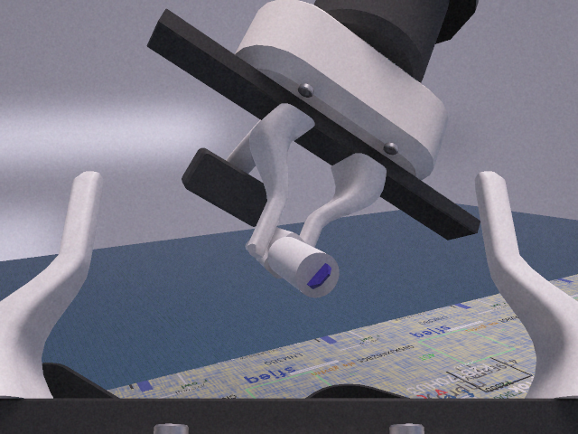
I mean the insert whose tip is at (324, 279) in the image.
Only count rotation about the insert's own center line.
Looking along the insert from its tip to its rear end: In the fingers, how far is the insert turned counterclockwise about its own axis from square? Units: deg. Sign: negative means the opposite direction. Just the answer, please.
-13
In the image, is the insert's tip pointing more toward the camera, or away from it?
toward
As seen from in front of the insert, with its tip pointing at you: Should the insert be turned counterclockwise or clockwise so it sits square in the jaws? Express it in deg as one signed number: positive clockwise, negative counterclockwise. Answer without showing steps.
-13
